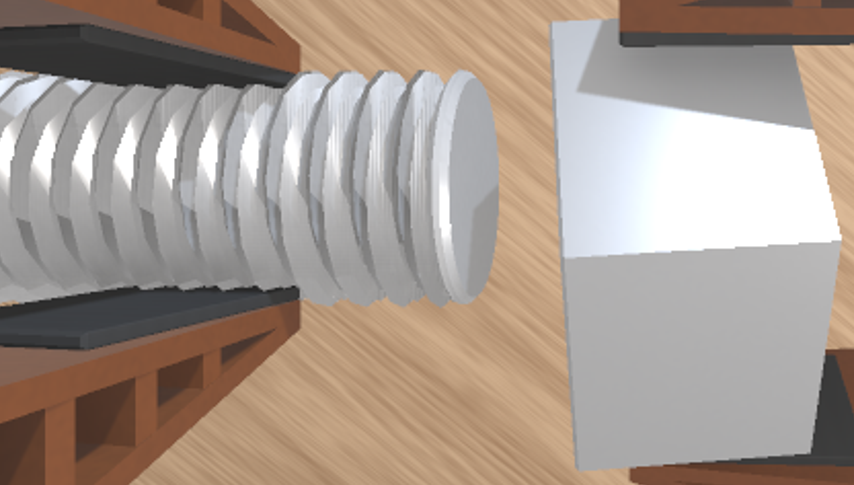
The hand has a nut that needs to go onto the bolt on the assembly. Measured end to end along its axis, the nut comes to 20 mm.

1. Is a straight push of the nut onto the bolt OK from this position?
No. Swing the nut's rear end 4° down in the image and 6° toward the camera, pivoting on its leading end. Move the nut 5 mm up in the image. Then guide it straight on.
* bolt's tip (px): [477, 187]
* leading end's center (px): [563, 238]
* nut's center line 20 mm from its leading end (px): [761, 226]
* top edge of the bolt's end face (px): [478, 79]
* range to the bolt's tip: 7.9 cm
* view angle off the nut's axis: 89°
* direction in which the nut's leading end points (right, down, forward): [-1.00, 0.06, -0.05]
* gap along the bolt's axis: 9 mm
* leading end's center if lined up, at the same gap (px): [562, 187]
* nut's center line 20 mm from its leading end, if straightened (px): [765, 239]
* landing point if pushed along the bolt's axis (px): [478, 238]
